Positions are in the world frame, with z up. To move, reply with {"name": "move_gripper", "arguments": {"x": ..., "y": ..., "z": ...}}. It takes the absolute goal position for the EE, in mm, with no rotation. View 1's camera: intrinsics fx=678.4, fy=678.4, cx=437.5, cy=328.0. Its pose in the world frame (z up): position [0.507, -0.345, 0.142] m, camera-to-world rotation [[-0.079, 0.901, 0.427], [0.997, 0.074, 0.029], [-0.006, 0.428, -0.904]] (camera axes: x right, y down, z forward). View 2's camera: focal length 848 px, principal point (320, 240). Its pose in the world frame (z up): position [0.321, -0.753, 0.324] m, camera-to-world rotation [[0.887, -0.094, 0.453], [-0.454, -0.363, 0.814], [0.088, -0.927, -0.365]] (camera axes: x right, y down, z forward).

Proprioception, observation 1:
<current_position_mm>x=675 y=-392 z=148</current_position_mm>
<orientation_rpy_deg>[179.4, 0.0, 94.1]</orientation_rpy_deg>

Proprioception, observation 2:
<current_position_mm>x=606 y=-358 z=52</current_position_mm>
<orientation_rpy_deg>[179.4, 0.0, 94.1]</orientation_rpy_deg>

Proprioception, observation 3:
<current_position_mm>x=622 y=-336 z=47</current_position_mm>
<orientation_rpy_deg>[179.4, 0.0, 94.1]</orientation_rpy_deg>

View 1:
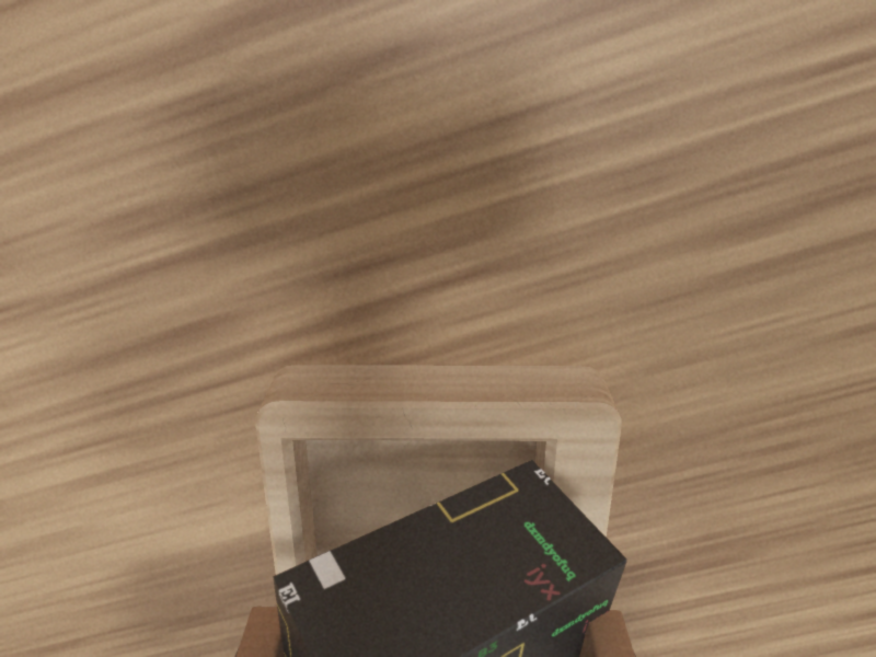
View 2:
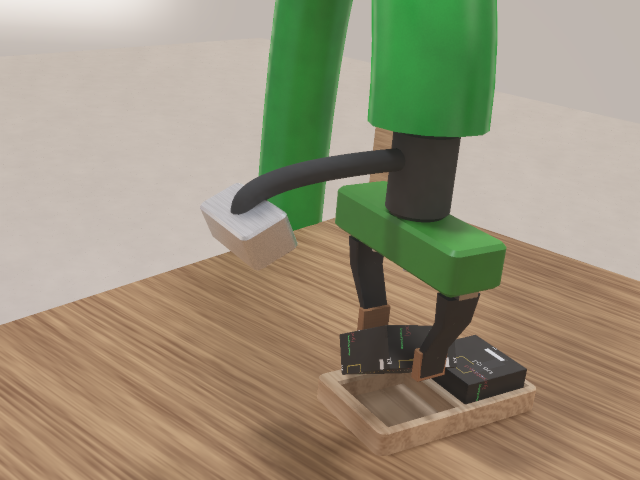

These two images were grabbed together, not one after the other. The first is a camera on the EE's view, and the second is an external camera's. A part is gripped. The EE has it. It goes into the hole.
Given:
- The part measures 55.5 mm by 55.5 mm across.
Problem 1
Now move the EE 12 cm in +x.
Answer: {"name": "move_gripper", "arguments": {"x": 742, "y": -336, "z": 47}}
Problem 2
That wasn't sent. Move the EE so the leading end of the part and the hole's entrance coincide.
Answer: {"name": "move_gripper", "arguments": {"x": 625, "y": -334, "z": 27}}
